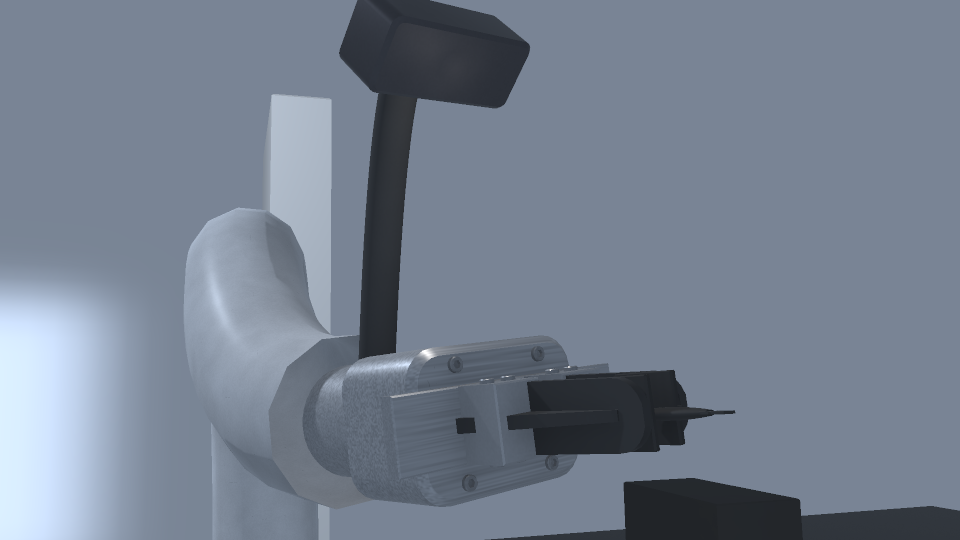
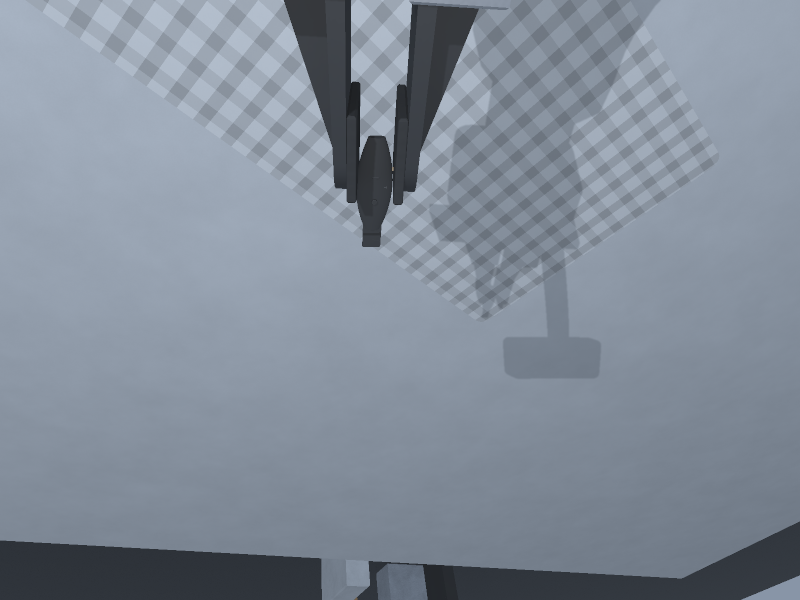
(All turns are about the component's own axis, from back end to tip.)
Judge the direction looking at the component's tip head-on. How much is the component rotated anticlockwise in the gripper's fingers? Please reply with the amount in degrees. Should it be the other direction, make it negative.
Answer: -6
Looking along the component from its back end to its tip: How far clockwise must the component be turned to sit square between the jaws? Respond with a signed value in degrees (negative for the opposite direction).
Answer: 6
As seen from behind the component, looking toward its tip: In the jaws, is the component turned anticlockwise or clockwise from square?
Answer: Anticlockwise
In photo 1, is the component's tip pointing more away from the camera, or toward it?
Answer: Toward
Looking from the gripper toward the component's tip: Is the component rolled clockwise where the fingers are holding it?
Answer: No
